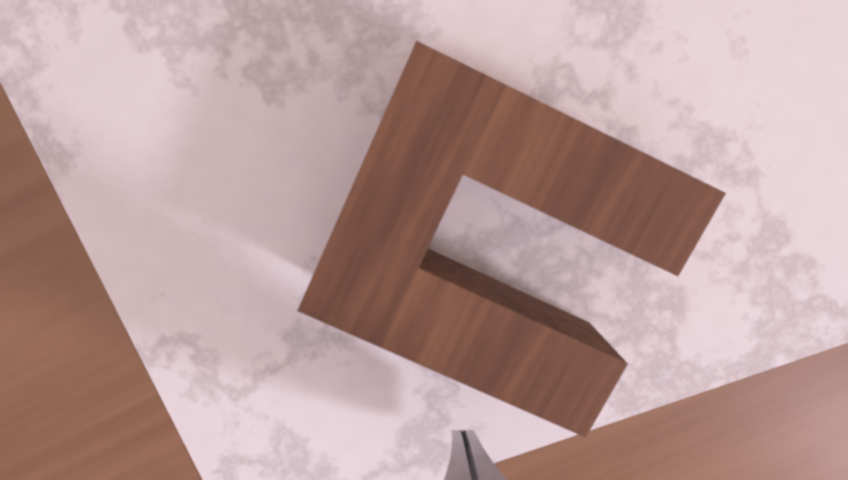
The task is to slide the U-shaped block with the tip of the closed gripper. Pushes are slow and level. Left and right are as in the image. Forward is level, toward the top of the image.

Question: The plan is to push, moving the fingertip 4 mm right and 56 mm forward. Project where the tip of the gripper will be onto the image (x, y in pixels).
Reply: [476, 283]

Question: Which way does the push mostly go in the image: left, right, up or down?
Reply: up

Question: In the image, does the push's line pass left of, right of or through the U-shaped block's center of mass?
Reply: Through it

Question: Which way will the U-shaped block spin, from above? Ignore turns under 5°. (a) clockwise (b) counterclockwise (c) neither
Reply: c
